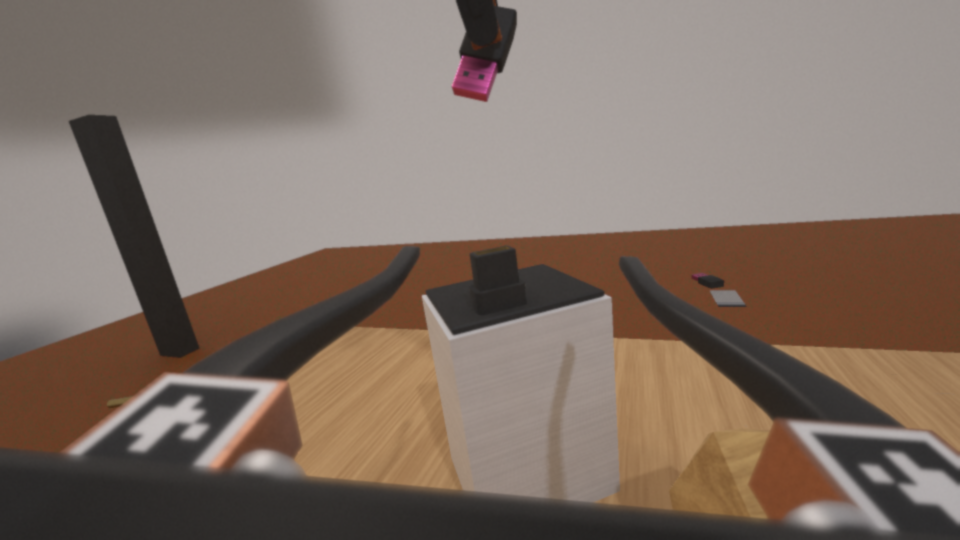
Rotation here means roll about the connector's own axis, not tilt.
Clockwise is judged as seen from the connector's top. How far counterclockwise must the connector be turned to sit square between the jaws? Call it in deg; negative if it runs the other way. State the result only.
12
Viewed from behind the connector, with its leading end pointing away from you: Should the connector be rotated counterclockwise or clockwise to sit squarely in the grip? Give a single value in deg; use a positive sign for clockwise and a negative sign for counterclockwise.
-12
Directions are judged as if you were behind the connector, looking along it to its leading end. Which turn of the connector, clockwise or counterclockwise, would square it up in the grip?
counterclockwise
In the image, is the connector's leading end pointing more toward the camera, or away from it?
toward
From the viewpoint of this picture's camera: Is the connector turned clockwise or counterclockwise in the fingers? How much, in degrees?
counterclockwise, 12°
